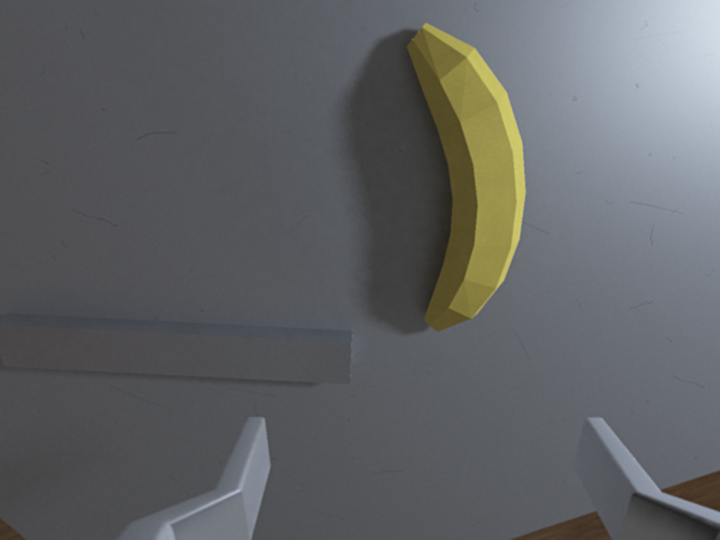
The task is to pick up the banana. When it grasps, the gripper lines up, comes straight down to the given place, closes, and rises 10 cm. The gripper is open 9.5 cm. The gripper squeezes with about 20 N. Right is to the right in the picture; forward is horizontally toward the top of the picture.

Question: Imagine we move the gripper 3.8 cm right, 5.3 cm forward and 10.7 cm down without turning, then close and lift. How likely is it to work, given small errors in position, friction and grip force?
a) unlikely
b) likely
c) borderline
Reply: b
